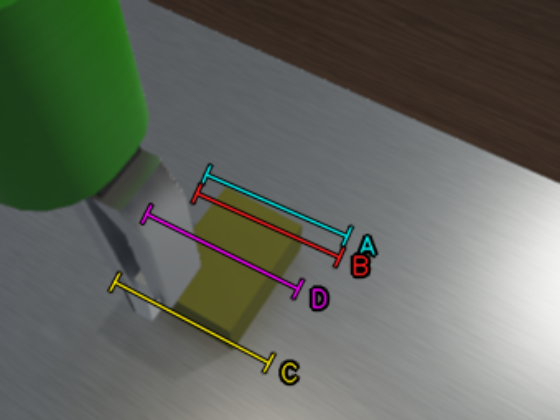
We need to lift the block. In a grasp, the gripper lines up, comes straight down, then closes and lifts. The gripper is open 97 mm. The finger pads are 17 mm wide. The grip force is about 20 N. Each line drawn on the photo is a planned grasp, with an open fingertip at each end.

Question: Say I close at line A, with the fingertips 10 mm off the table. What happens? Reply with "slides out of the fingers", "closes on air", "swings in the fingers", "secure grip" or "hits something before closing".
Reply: closes on air
